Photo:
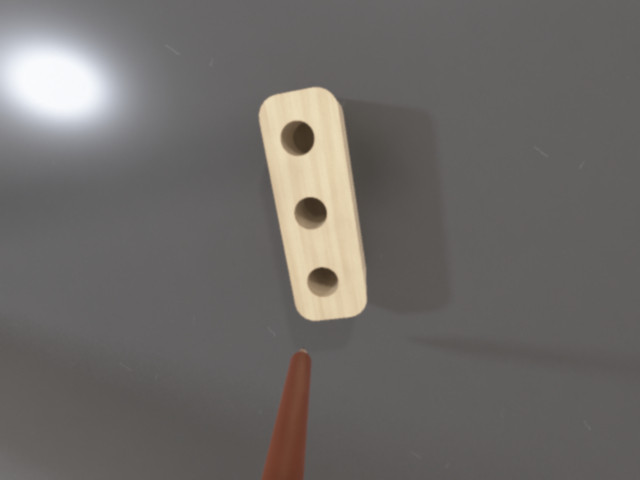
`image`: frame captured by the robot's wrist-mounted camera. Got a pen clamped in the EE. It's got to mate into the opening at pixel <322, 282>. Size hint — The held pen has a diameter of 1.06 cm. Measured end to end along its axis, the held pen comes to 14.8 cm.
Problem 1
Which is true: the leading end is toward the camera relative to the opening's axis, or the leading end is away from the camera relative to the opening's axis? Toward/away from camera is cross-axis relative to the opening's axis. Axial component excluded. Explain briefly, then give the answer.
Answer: Leading end at (303, 348), opening at (322, 282)
Gap along the axis ≈ 6.4 mm
Pushed straight in, it lands at (304, 342)
Its miss has a component of 62.9 px away from the camera
Scale that way ≈ 1.62 px/mm
Offset = 62.9 / 1.62 = 38.8 mm
Final answer: Away
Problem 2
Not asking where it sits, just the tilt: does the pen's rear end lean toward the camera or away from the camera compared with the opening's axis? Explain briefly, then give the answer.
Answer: If it were straight, the pen would be seen about 31° from end-on
It's seen about 15° from end-on
Its rear end leans 31 - 15 = 16° toward the camera, so its leading end points away from the camera
Final answer: Toward
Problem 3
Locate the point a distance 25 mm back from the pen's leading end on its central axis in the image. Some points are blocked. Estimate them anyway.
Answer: (301, 361)
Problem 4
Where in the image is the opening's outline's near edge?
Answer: (326, 267)
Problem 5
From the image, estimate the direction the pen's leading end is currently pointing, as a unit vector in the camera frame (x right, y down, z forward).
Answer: [0.00, 0.00, 1.00]
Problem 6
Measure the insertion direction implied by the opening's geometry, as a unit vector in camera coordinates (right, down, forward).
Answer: [0.10, -0.25, 0.96]
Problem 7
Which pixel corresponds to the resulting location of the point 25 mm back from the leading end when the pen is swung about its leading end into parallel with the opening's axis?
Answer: (295, 373)
